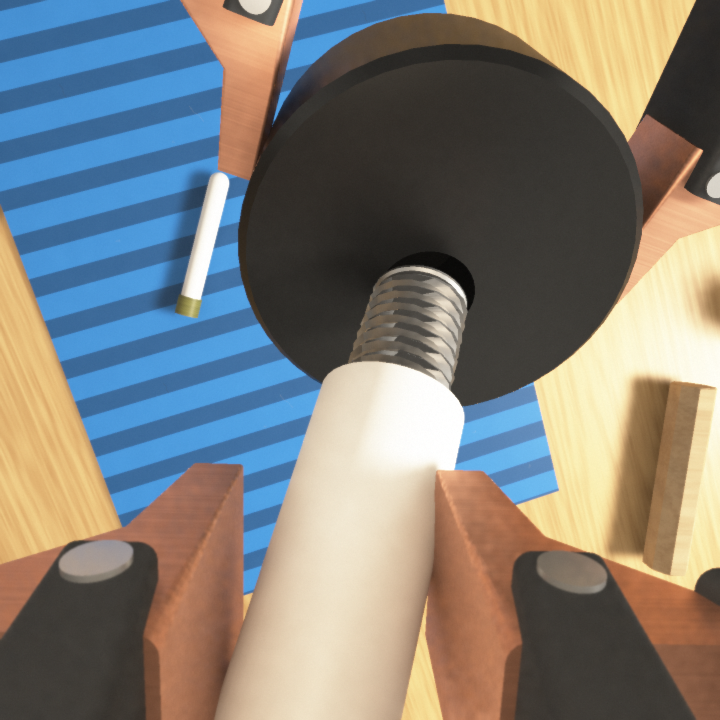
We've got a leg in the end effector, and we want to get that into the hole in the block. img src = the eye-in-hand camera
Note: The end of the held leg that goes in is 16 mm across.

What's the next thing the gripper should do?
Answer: Swing the leg's tail end 17.3° right and 10.8° towards the camera, pivoting on its leading end. Move the leg 1 mm right and 2 mm away from the camera. Then push it straight in.

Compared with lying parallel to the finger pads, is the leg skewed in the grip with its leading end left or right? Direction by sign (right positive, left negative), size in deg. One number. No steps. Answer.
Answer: 14.2
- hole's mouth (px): (426, 295)
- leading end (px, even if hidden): (420, 298)
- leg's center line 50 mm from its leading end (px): (335, 613)
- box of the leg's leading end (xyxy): [377, 265, 464, 328]
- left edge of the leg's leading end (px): (378, 296)
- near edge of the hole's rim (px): (419, 252)
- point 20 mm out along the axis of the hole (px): (438, 369)
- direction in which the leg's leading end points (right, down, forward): [0.25, -0.77, 0.58]
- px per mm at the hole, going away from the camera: 4.9
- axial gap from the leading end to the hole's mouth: 4 mm
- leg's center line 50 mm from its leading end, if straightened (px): (465, 584)
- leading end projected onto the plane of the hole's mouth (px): (418, 286)
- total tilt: 20.3°
